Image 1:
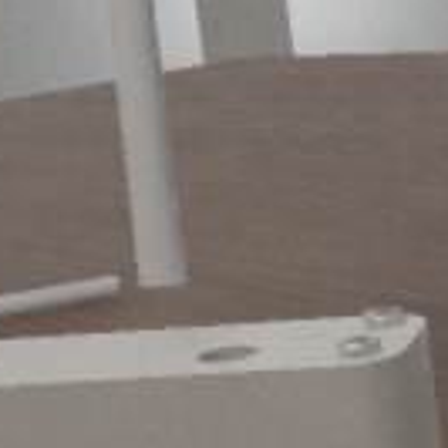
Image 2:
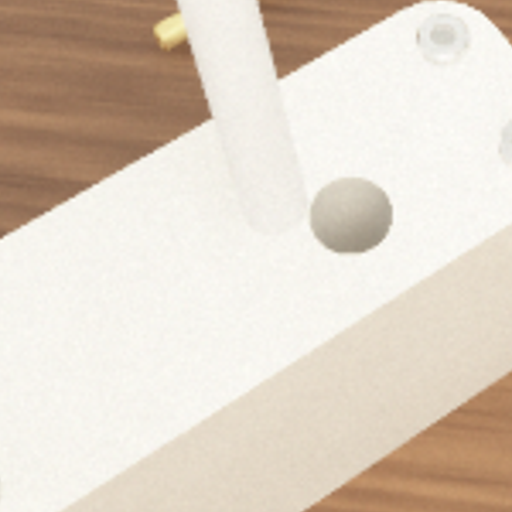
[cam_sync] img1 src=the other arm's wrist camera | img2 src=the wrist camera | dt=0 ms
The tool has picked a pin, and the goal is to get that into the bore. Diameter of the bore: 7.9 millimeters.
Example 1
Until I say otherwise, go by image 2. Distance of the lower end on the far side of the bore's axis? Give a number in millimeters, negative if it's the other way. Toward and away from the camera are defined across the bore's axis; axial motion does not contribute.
-3.0
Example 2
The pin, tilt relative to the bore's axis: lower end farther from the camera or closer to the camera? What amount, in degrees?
closer, 6.5°
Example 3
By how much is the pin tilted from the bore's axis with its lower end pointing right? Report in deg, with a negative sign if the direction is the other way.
5.1
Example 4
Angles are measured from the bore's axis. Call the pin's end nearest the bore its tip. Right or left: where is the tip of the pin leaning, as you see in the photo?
right
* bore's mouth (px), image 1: [227, 354]
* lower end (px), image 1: [163, 287]
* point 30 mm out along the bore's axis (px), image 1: [195, 116]
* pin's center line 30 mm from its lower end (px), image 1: [136, 49]
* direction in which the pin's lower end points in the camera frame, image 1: [0.12, 0.99, -0.02]
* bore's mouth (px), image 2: [350, 215]
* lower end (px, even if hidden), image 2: [276, 208]
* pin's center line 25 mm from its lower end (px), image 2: [227, 36]
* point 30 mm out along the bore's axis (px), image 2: [341, 47]
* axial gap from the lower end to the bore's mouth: 9.0 mm
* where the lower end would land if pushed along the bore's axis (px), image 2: [281, 252]
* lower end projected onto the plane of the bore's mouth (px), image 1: [173, 356]
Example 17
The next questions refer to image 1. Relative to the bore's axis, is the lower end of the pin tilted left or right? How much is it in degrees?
left, 1.3°
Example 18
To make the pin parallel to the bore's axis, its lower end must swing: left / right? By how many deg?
right, 1.3°
